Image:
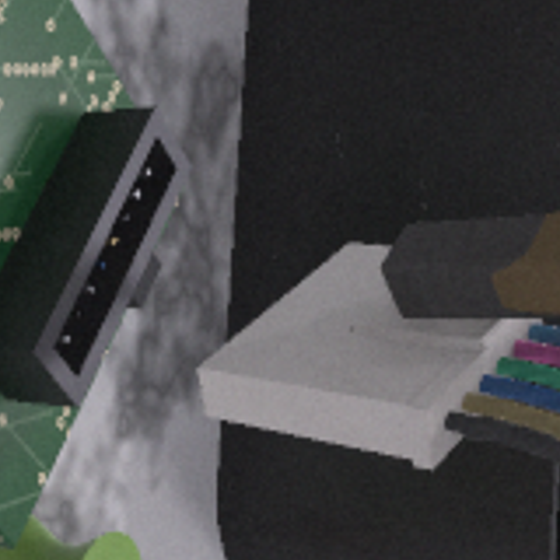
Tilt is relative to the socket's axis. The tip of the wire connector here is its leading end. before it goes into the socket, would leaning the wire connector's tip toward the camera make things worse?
no
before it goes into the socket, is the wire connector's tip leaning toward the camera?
no
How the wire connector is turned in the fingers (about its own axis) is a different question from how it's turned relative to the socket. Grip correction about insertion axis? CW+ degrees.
-14°
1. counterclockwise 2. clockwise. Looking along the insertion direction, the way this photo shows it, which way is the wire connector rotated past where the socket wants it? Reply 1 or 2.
2
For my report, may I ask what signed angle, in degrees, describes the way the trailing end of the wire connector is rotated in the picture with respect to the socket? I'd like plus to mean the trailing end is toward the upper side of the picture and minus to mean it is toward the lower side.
-5°
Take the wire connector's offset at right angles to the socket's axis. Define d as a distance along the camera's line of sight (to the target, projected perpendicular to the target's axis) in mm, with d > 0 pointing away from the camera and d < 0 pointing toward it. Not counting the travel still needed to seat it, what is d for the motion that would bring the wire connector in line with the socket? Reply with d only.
-6.5
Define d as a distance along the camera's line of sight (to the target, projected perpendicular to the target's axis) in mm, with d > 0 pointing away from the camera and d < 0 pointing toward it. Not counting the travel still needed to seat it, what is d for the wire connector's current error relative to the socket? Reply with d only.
6.5
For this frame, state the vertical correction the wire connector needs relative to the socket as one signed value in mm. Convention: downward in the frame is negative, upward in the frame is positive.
+8.8 mm
